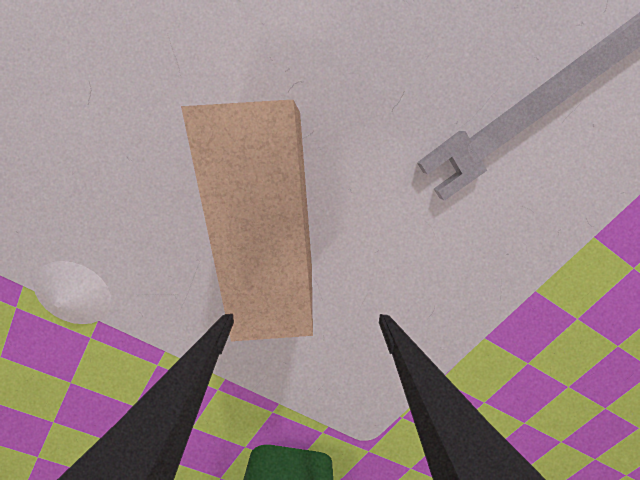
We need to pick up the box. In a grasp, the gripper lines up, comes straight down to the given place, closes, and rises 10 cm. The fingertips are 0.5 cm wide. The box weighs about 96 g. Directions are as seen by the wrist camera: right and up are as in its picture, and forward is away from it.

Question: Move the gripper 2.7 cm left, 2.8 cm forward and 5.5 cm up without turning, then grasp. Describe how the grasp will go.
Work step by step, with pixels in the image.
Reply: Open fingertips: (198, 198) and (317, 200)
Their height above the table: 5.2 cm
Way in: clear.
The fingers overlap it by 3.1 cm from their tips.
Width at the pads: 4.2 cm
Once gripped, the pads press on it about 5° from head-on.
Weight: about 96 g
Center of mass: (269, 214), 1.1 cm horizontally from the middle of where it's gripped
The pads can hold that.
Answer: It's held firmly, and lifts cleanly.

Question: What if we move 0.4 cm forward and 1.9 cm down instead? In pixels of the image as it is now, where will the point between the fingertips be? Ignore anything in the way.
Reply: (307, 358)

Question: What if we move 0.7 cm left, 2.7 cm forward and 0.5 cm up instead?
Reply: (296, 294)

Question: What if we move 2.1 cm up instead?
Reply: (307, 268)

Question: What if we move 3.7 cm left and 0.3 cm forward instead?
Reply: (225, 316)

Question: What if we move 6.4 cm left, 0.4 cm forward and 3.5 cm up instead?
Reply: (165, 237)

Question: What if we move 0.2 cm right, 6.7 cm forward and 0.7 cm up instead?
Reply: (314, 280)

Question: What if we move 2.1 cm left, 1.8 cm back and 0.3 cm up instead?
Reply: (248, 322)
